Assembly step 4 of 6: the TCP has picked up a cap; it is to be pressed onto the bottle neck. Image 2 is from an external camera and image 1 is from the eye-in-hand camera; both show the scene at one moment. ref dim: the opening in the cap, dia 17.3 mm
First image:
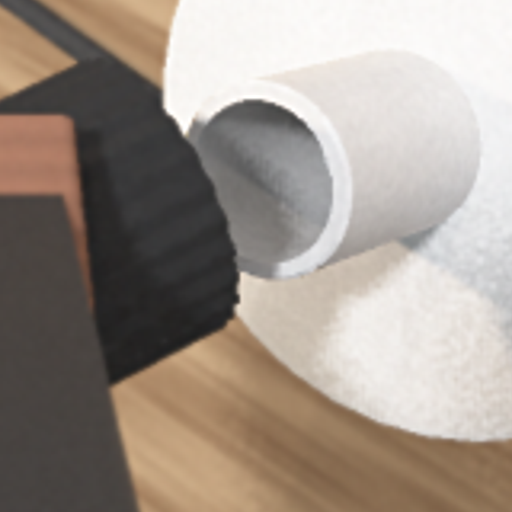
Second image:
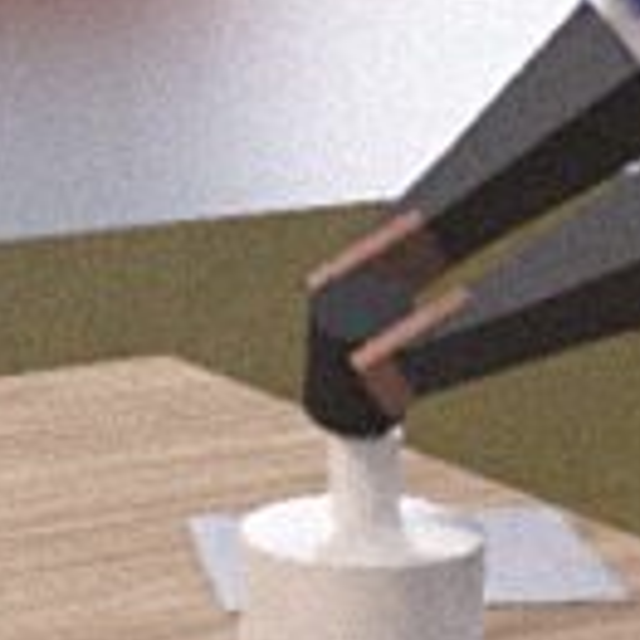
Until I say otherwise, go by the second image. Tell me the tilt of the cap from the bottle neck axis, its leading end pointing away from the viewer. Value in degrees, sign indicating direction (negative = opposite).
29

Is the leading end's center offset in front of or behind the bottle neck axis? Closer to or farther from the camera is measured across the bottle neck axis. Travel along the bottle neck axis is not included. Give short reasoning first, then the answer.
The second image: leading end at (355, 402), bottle neck at (366, 430)
The first image: leading end at (150, 194), bottle neck at (260, 181)
Let g be the gap along the axis, d the offset away from the second image's camera, and s the offset to the right in the second image
s ≈ -2.6 mm
In the second image it looks 6.1 mm out along the axis: 0.97 g + 0.25 d = 6.1
In the first image it looks 8.2 mm out along the axis: 0.6 g - 0.78 d - 0.19 s = 8.2
Solving: g = 7.4 mm, d = -4.2 mm
Answer: In front

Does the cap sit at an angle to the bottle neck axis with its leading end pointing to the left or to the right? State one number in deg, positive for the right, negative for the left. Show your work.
Leading end at (355, 402)
20 mm back along its center line: (360, 335)
If it were straight, that would be at (357, 314)
The difference has a component of 3.6 px to the right
At about 4.6 px/mm, that's 3.6 / 4.6 = 0.8 mm
Its tail end leans asin(0.8 / 20) = 2° that way, so its leading end points to the left
Answer: -2

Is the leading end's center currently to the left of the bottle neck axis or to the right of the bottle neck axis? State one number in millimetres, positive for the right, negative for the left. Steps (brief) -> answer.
Leading end at (355, 402), bottle neck at (366, 430)
Gap along the axis ≈ 7.4 mm
Pushed straight on, it lands at (354, 435)
Its miss has a component of 11.6 px to the left
Scale that way ≈ 4.5 px/mm
Offset = 11.6 / 4.5 = 2.6 mm
Answer: -2.6
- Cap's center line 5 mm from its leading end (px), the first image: (95, 221)
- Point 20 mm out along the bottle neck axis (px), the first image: (93, 232)
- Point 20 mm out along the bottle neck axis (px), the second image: (368, 343)
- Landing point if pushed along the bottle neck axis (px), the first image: (208, 177)
